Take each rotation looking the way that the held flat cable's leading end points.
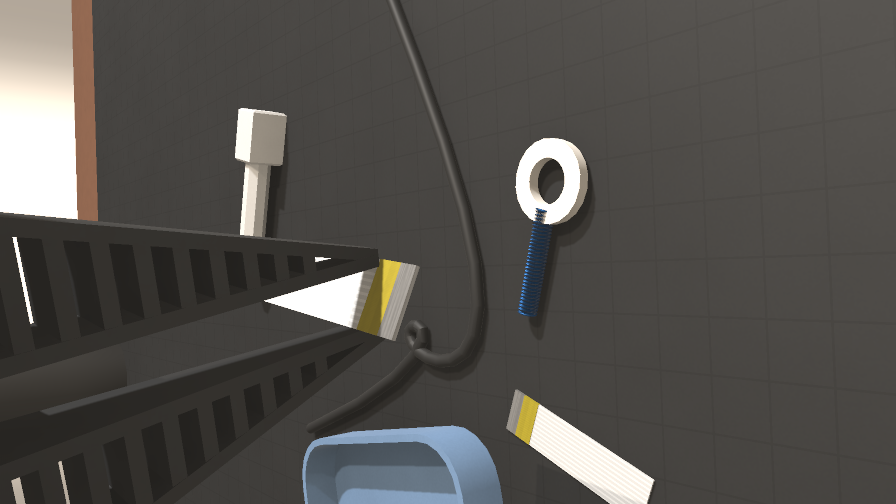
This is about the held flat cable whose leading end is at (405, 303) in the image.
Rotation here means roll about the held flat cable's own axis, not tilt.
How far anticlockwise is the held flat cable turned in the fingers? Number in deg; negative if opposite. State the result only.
31
